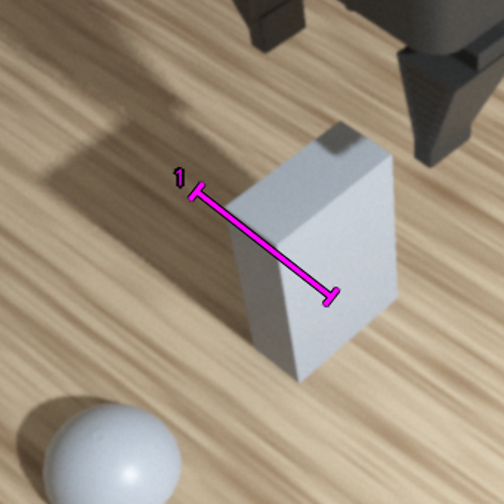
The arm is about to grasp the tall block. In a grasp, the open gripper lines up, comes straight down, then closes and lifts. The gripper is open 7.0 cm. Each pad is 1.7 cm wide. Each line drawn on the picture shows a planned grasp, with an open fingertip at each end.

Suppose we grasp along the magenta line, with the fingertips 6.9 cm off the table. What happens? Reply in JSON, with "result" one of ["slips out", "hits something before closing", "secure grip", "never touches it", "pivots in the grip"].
{"result": "secure grip"}
